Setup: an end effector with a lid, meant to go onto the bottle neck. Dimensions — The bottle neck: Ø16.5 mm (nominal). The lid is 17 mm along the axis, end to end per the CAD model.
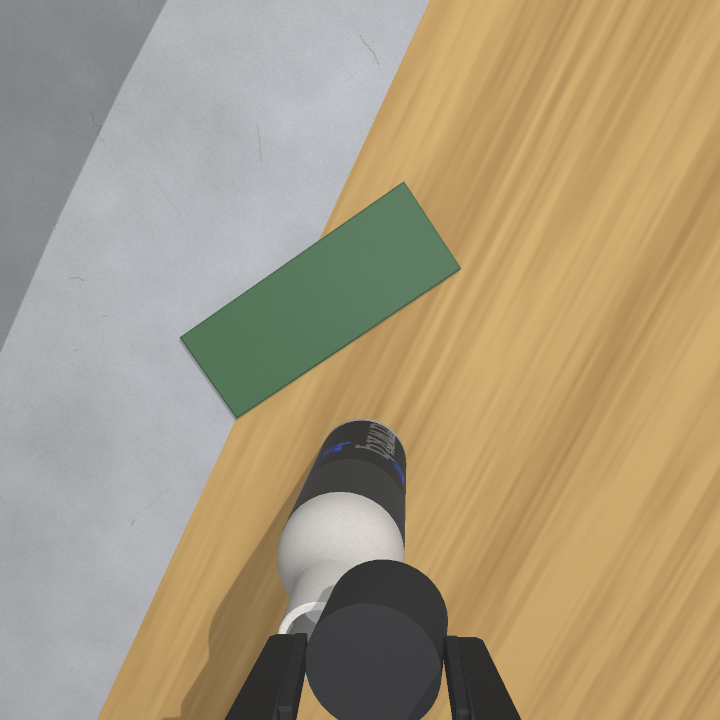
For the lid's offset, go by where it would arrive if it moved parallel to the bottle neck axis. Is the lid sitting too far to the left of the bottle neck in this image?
No
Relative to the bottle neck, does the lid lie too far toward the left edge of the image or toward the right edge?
It lies too far toward the right edge.
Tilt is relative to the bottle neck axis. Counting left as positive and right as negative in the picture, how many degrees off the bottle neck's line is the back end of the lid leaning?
6.3°
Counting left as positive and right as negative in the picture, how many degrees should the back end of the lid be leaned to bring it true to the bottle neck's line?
-6.3°
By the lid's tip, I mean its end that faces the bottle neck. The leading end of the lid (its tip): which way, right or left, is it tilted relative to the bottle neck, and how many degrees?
Right, 6.3°
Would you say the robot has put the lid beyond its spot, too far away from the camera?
No
